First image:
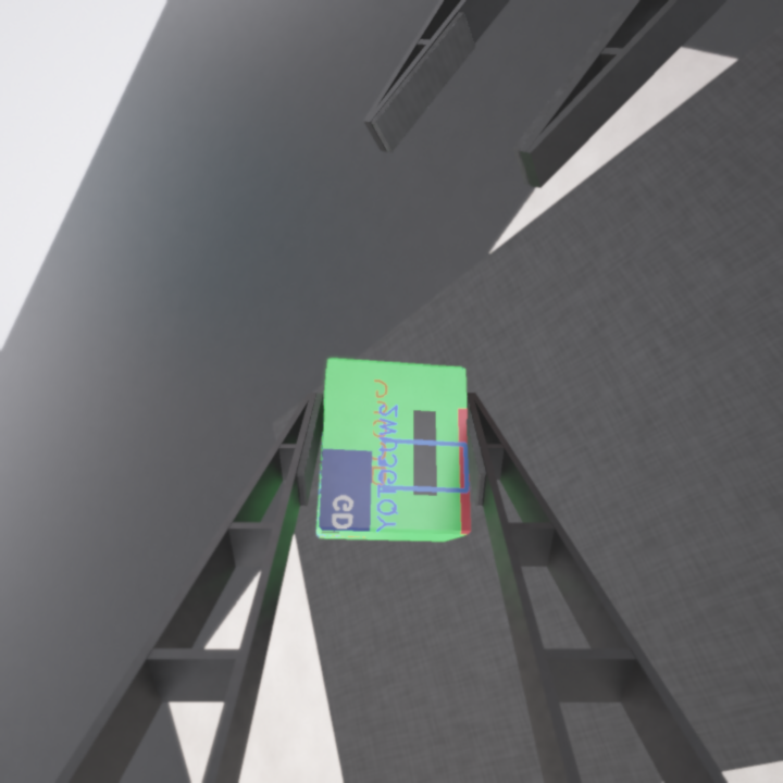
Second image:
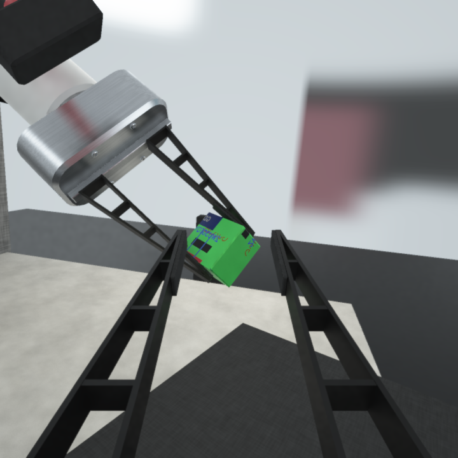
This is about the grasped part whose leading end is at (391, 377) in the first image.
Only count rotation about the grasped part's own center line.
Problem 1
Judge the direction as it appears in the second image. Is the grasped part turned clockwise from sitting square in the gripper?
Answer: no
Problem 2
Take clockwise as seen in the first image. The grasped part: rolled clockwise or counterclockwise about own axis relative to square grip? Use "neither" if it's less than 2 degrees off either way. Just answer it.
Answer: clockwise
